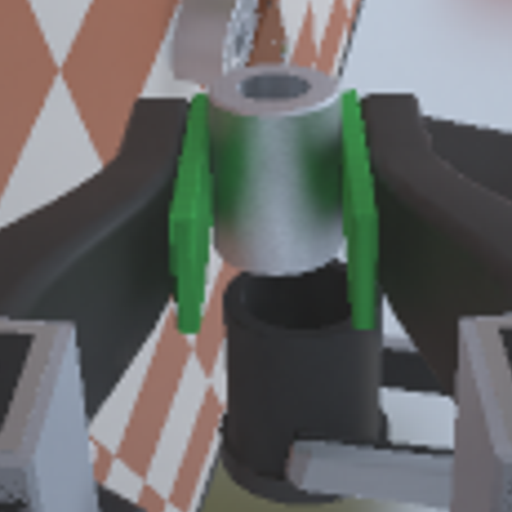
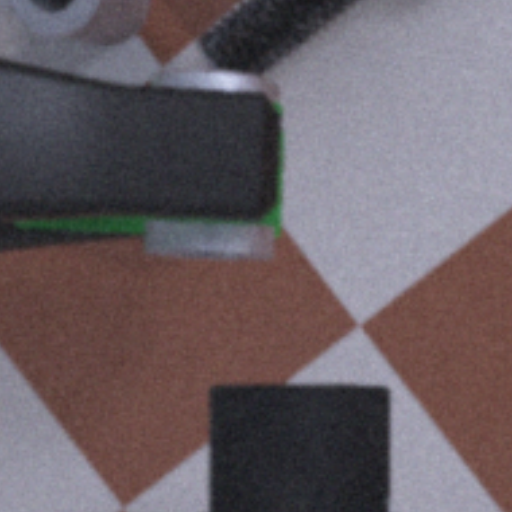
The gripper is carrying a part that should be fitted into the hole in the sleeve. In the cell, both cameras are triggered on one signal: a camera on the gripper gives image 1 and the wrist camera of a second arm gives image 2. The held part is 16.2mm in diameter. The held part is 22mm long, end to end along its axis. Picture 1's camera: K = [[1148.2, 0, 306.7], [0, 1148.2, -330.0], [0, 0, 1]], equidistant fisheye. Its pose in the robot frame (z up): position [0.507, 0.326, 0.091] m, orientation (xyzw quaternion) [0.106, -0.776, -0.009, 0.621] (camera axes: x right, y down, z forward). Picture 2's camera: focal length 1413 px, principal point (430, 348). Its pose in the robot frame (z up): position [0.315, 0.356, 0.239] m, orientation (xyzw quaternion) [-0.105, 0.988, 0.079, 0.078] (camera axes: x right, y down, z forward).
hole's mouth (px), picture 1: (302, 294)
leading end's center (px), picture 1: (278, 242)
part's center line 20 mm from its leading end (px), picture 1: (274, 101)
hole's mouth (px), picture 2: (300, 386)
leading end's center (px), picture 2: (208, 255)
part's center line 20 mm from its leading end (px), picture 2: (215, 97)
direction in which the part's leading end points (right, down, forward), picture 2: [-0.04, 1.00, -0.01]
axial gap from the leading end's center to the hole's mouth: 16 mm
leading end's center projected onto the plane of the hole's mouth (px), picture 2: (207, 384)
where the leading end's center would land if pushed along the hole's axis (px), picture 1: (280, 342)
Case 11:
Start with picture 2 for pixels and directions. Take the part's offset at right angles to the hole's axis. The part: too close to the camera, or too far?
Too far
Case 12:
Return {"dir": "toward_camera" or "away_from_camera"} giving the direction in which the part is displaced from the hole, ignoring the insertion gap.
{"dir": "away_from_camera"}
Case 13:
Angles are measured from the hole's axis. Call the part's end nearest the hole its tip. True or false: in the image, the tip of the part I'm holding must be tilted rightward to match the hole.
True
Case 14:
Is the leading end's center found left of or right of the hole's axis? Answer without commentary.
left
